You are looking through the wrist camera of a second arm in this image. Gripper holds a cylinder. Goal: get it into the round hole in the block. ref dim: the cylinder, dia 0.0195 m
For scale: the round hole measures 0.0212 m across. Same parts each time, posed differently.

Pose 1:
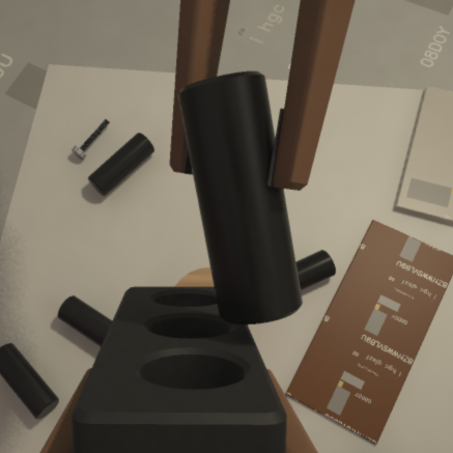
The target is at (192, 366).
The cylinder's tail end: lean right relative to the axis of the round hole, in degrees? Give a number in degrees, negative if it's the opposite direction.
-11

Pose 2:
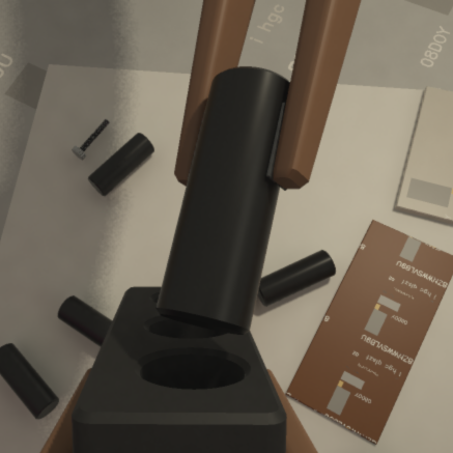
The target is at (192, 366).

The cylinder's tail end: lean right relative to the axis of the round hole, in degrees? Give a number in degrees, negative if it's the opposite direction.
13

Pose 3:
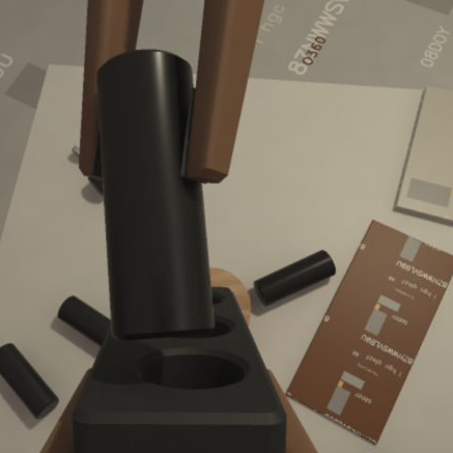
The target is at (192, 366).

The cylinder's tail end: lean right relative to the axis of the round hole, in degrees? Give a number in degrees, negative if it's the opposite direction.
-5
